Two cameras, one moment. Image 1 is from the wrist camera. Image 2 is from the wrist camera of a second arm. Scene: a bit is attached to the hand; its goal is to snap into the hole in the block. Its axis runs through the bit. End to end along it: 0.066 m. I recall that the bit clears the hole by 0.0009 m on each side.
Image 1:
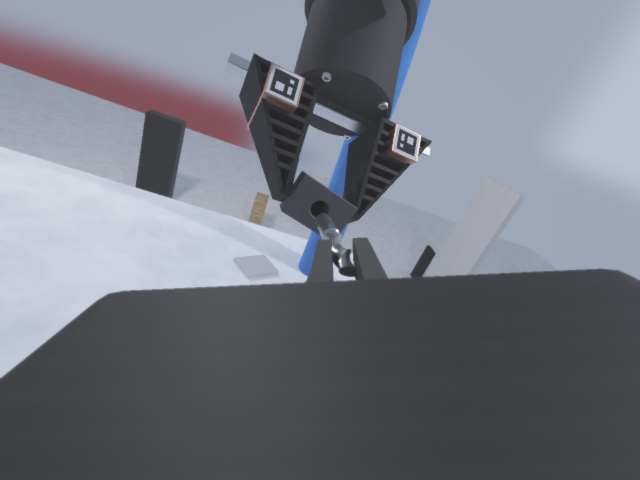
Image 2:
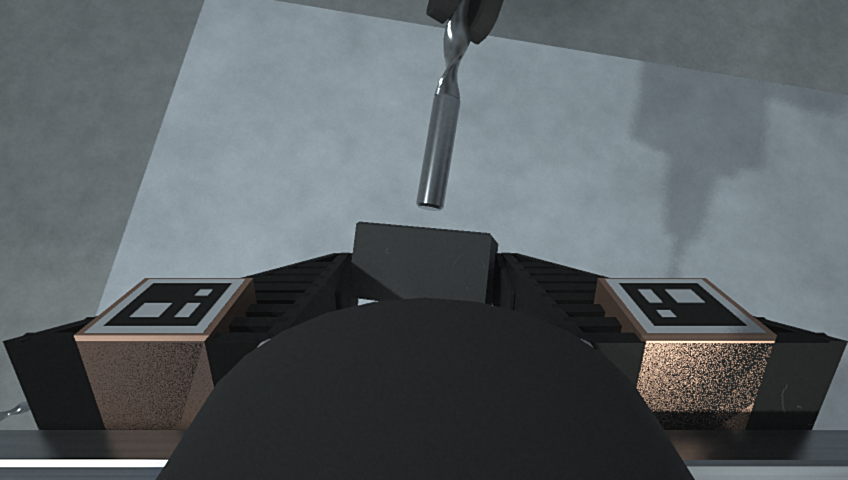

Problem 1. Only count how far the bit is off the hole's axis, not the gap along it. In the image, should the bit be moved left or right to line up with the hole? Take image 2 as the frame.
Right

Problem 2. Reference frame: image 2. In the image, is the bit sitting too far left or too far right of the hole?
Left

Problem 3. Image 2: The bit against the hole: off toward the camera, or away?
away

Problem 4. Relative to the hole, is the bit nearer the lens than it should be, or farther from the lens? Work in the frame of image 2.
Farther

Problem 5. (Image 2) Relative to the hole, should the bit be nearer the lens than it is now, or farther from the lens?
Nearer

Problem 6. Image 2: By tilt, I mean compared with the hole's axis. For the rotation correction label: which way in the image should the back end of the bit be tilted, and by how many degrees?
Left, 3°

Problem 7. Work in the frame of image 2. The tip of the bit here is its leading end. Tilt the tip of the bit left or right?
Right

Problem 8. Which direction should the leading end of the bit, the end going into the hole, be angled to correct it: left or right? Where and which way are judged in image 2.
right
